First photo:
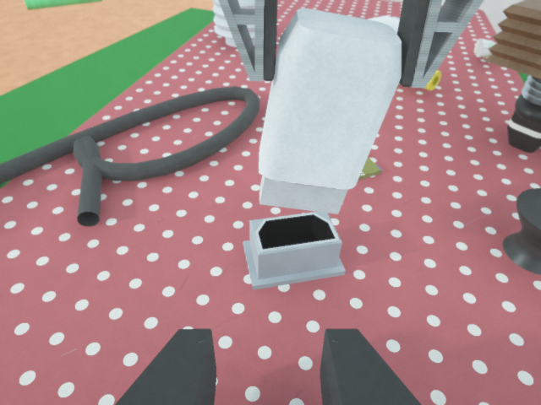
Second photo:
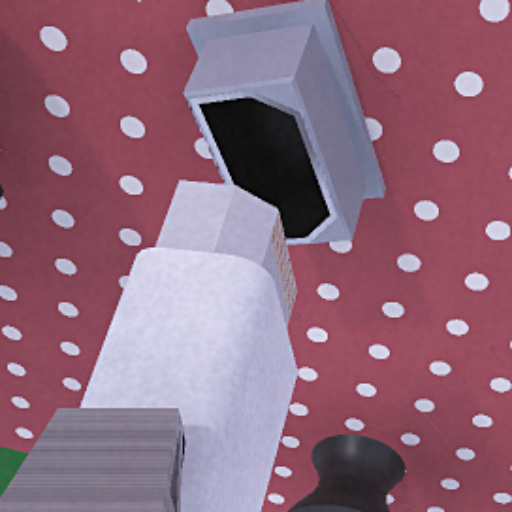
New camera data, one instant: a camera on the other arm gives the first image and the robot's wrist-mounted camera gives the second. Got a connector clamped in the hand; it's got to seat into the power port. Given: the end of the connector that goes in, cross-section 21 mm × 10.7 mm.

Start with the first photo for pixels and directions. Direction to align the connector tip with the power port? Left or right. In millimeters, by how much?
0 mm

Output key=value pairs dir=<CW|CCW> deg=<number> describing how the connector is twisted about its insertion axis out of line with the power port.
dir=CW deg=12.1

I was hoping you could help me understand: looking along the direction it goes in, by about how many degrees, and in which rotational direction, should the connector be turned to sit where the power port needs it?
12.1° counterclockwise

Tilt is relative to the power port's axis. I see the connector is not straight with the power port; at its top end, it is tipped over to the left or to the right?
It is tipped to the right.
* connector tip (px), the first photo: (297, 196)
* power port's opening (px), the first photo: (294, 230)
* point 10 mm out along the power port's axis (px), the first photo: (296, 204)
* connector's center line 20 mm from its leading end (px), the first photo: (316, 134)
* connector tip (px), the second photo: (244, 245)
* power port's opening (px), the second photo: (271, 172)
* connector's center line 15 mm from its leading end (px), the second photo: (211, 352)
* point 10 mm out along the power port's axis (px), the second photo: (252, 226)
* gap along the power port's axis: 13 mm
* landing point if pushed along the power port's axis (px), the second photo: (270, 172)
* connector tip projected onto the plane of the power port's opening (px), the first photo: (294, 230)
